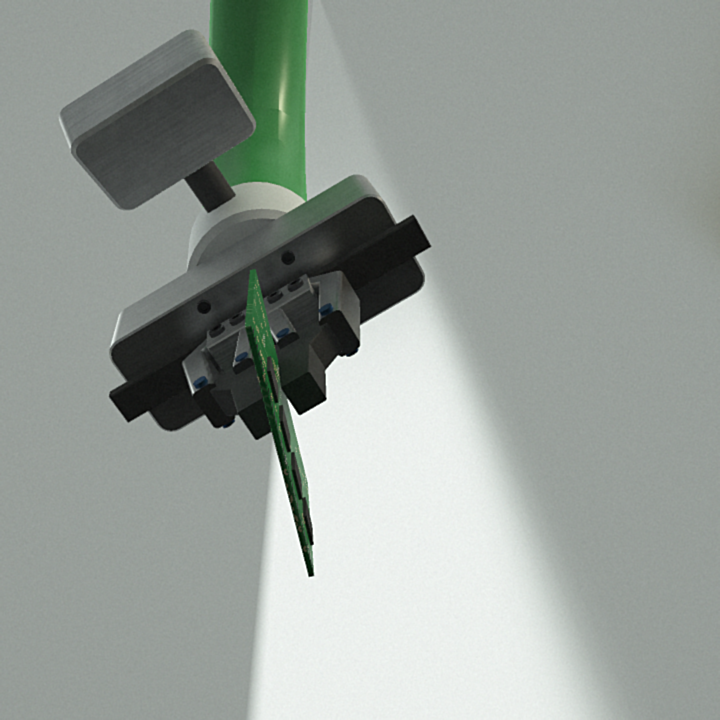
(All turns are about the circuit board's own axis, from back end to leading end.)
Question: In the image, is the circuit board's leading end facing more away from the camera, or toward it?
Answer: toward
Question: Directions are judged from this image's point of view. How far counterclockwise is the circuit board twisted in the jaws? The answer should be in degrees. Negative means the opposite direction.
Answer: -18
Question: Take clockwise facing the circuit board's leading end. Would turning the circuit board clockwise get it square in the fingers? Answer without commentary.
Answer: no
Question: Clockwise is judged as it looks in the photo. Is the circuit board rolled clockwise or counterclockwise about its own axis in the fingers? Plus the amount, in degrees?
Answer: clockwise, 18°
